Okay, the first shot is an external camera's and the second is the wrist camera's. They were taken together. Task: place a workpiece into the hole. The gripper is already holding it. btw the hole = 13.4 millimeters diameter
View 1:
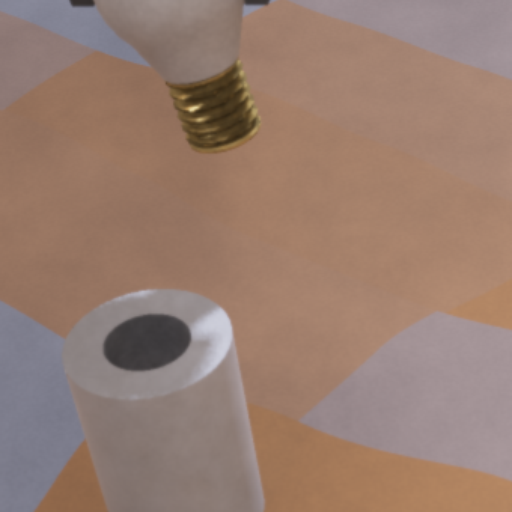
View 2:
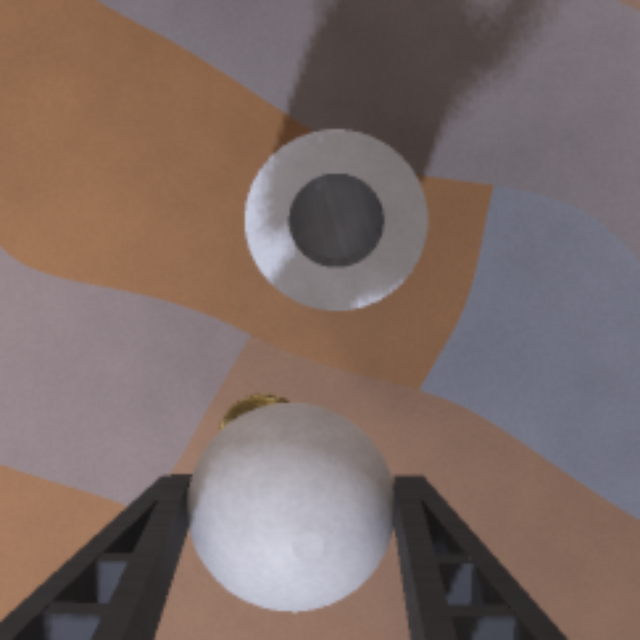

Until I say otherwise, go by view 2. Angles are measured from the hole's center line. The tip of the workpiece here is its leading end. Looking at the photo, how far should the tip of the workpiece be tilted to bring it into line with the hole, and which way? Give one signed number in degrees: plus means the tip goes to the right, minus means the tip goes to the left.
10°
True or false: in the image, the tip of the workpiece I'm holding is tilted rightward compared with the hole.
False
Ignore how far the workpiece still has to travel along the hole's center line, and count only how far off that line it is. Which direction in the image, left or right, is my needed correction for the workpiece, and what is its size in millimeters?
Right, 9.6 mm
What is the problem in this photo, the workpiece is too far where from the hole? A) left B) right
A
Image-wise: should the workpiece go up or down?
Up
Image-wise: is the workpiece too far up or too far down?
Too far down
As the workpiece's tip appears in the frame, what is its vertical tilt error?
Tip tilted up
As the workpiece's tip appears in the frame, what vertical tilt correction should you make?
Tip tilted down
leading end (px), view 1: (225, 135)
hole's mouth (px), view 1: (147, 341)
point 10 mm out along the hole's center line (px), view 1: (134, 289)
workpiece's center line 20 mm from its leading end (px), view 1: (182, 12)
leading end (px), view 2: (261, 436)
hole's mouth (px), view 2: (336, 220)
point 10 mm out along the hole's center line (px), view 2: (336, 226)
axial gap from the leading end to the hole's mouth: 19.9 mm
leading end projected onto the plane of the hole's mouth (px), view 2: (269, 400)
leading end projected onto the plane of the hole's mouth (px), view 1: (243, 240)
